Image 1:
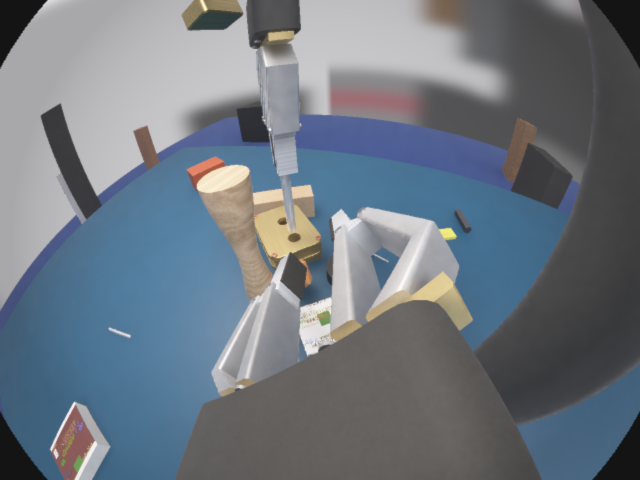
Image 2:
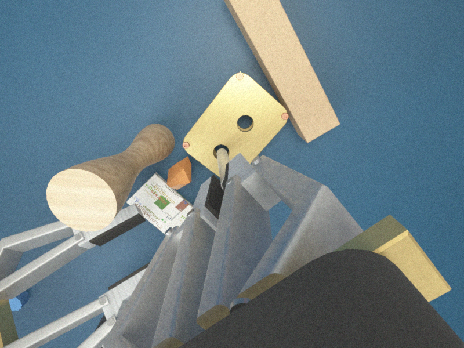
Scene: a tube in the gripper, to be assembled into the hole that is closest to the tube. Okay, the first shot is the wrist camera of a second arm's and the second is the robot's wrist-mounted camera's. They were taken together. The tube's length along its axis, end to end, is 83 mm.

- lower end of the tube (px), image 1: (292, 229)
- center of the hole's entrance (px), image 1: (294, 237)
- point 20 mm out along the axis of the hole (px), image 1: (292, 224)
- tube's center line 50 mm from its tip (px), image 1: (286, 188)
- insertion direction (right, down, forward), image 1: [0.04, 0.73, 0.69]
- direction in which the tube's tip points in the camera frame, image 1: [0.05, 0.80, 0.60]
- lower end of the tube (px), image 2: (221, 153)
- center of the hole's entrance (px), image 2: (221, 152)
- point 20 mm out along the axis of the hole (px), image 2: (220, 158)
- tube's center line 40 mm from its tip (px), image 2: (224, 165)
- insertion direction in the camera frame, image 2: [0.01, -0.34, 0.94]
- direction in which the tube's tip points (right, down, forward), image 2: [-0.09, -0.29, 0.95]
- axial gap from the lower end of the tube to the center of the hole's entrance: 10.8 mm
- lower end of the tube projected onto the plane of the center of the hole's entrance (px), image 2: (222, 150)
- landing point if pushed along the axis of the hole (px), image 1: (293, 236)
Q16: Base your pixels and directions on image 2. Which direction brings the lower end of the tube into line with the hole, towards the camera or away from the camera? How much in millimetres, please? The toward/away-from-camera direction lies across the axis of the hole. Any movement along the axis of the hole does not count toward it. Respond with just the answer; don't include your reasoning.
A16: away, 2.0 mm
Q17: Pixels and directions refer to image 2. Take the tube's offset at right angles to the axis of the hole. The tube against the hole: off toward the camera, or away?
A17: toward the camera
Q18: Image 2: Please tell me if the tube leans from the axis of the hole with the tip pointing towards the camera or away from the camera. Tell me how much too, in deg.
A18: away, 4°
